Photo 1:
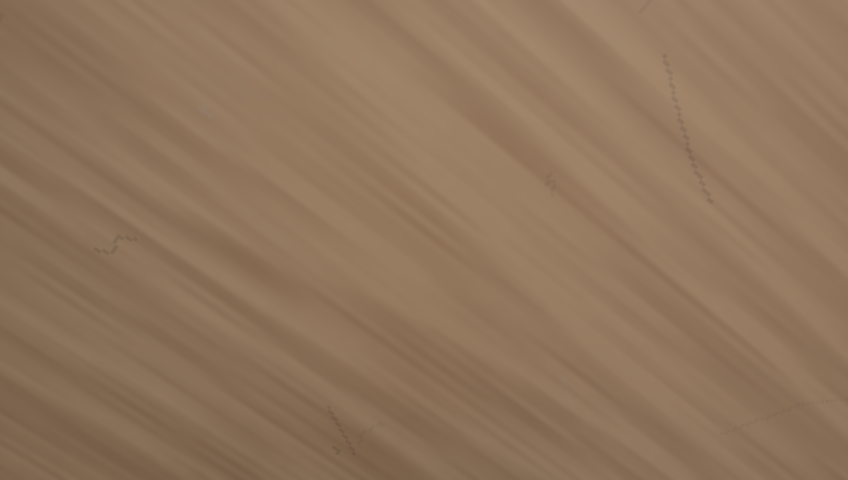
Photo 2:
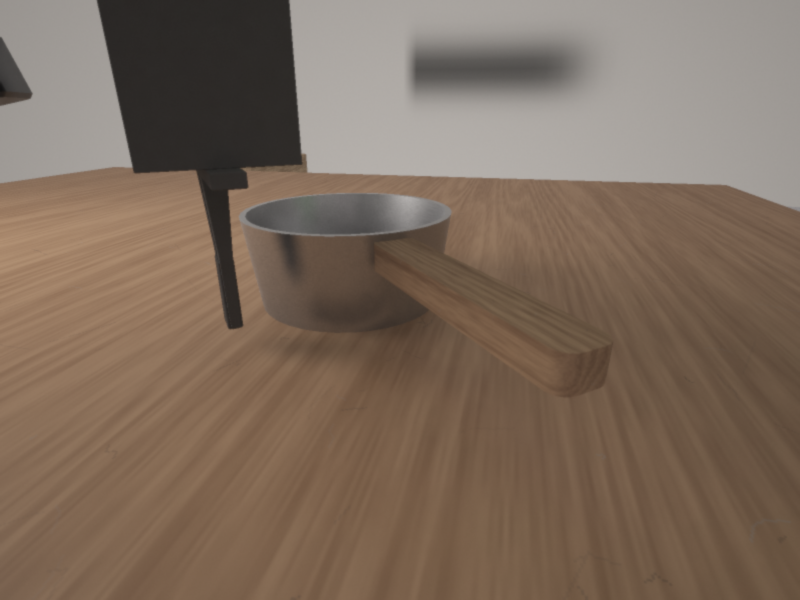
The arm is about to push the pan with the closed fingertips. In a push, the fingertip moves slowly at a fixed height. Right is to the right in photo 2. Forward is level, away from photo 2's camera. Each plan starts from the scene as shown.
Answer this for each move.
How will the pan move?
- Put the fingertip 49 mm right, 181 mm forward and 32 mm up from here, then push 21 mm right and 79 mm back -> It slides, and turns clockwise by about 15° (seen from above).
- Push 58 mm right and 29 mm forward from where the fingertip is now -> It slides, and turns counterclockwise by about 15° (seen from above).
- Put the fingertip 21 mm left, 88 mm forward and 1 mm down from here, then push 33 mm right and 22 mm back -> It slides, and turns counterclockwise by about 10° (seen from above).
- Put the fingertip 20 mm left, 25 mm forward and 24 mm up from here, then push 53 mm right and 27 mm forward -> It slides along with almost no turn.
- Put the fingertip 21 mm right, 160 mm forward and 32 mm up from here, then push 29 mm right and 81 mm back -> It slides along with almost no turn.
